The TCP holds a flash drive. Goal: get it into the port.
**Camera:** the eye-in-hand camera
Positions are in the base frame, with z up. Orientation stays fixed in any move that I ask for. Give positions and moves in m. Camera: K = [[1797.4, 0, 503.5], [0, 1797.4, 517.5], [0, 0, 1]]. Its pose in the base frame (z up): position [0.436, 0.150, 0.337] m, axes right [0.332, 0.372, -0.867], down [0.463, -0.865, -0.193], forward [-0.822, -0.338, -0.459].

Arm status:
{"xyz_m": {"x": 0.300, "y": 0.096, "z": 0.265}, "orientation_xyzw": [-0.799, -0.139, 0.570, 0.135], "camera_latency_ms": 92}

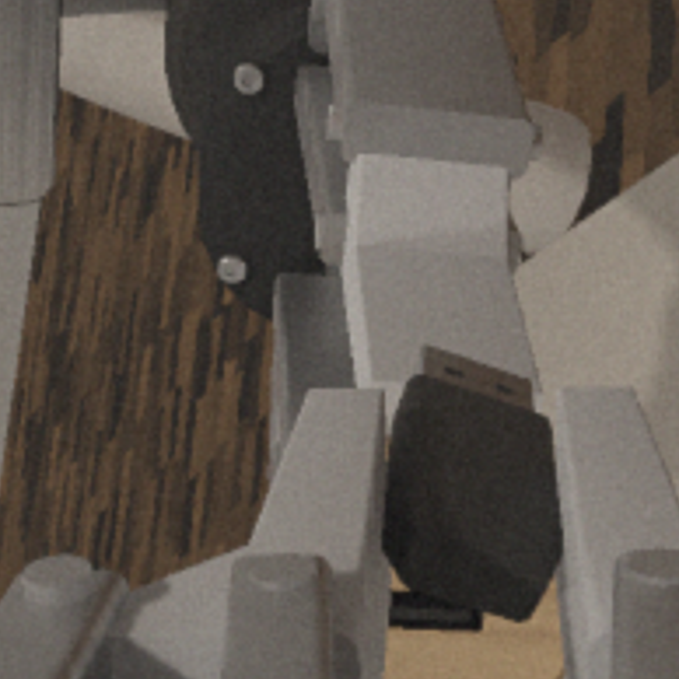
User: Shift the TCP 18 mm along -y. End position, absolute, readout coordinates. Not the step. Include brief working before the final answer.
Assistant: Now at {"x": 0.300, "y": 0.096, "z": 0.265}
Move by {"x": 0.000, "y": -0.018, "z": 0.000}
x: 0.300 + 0.000 = 0.300
y: 0.096 - 0.018 = 0.078
z: 0.265 + 0.000 = 0.265
Final answer: {"x": 0.300, "y": 0.078, "z": 0.265}
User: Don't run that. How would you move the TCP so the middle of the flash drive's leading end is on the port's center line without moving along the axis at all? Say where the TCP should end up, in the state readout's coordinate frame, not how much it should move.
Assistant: {"x": 0.301, "y": 0.068, "z": 0.258}
